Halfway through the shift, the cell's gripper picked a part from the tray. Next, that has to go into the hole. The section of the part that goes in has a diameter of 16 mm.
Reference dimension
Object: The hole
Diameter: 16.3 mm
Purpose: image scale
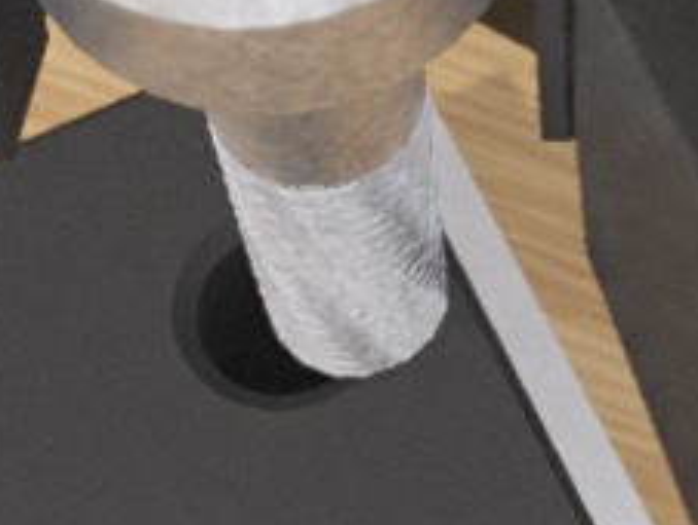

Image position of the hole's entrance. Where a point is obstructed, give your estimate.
(282, 305)
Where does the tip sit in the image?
(358, 292)
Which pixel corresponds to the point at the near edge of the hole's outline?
(302, 386)
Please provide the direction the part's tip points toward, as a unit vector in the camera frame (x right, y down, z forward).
[-0.05, 0.36, 0.93]
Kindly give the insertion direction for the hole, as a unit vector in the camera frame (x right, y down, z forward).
[-0.05, 0.37, 0.93]
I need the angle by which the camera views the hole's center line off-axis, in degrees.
20°
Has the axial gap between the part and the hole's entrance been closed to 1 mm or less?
No
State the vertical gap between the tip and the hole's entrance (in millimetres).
13.2 mm
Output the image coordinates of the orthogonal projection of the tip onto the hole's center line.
(267, 255)
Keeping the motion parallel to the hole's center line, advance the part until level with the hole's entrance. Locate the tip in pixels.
(368, 340)
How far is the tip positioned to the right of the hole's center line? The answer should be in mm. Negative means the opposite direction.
6.8
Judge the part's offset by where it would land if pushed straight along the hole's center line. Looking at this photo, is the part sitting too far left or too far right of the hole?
It's sitting too far right.
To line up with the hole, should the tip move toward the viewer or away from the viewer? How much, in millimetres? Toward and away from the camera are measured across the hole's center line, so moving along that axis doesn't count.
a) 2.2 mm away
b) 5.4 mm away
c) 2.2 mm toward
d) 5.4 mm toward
b
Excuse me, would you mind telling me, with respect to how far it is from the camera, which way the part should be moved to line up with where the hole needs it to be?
Farther from the camera
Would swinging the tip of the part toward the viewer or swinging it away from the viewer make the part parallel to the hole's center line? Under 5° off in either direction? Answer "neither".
neither
